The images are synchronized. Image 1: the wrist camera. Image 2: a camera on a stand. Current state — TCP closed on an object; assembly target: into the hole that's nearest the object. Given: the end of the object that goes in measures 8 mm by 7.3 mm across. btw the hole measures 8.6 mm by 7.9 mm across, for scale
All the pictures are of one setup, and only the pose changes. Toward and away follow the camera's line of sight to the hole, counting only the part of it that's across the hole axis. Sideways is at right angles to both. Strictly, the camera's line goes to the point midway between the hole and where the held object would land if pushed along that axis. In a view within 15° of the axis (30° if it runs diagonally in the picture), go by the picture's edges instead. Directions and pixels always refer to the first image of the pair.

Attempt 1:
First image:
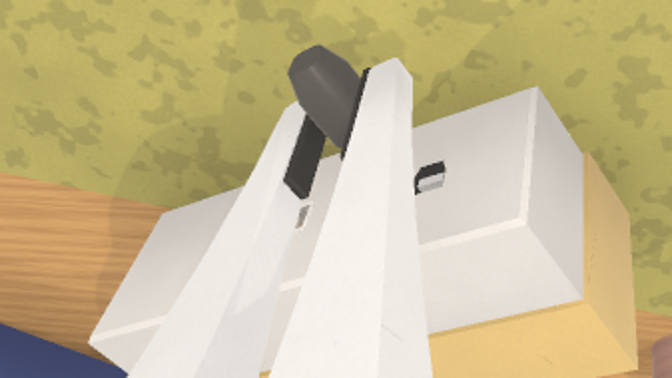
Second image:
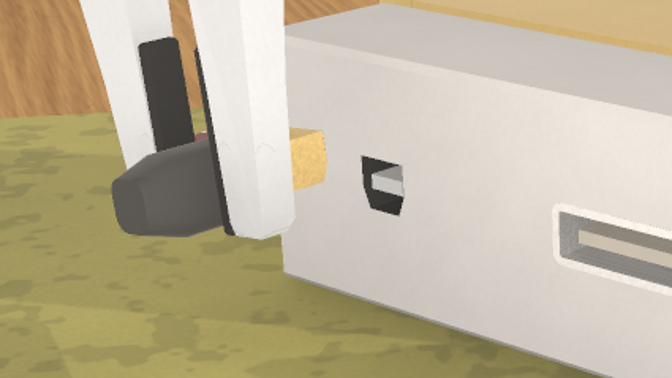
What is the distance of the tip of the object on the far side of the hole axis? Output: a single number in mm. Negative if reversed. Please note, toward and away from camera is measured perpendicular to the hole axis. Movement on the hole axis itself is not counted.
-7
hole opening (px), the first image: (428, 177)
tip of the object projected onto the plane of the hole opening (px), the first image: (425, 204)

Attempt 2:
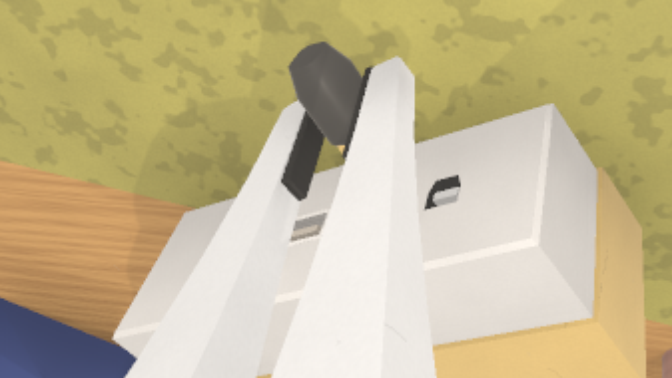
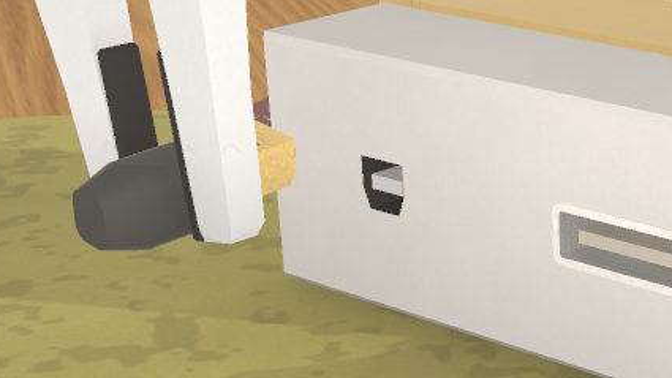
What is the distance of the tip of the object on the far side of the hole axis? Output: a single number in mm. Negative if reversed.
-7
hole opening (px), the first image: (443, 191)
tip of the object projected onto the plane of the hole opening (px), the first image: (435, 225)
